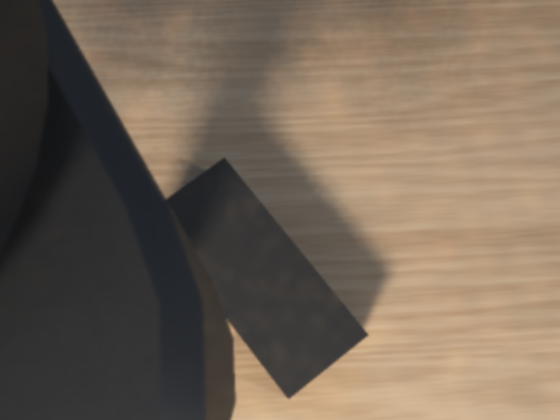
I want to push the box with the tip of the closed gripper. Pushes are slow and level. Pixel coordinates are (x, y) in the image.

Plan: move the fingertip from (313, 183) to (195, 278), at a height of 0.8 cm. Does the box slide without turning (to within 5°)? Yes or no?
No
